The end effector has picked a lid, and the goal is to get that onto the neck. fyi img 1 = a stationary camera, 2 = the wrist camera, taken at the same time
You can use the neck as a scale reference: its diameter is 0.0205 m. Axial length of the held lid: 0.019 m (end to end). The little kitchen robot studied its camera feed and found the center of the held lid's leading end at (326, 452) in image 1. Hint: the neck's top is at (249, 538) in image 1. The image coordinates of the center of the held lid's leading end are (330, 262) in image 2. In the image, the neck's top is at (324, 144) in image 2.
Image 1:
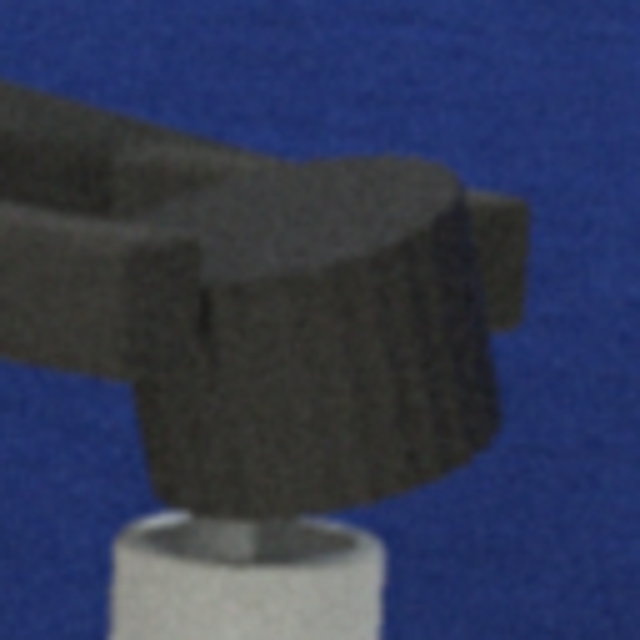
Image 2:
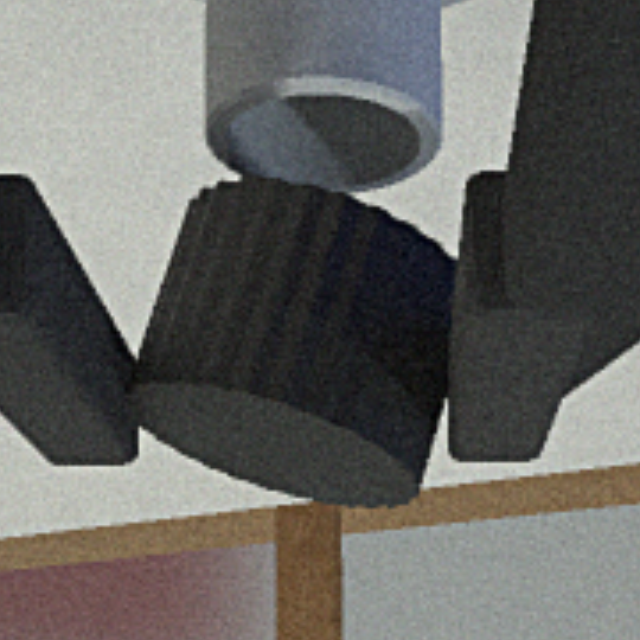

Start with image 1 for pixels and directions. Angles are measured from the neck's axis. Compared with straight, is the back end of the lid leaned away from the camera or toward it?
Toward the camera
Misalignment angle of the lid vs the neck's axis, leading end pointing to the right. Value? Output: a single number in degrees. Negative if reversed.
13
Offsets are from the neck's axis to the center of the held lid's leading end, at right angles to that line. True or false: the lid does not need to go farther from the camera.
False
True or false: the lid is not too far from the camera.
True
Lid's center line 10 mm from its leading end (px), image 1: (302, 327)
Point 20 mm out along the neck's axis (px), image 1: (263, 276)
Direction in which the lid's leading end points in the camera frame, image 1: [0.23, 0.88, 0.42]
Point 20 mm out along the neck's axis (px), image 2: (324, 368)
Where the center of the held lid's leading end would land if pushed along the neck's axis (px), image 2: (330, 181)
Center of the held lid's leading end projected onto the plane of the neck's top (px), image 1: (320, 553)
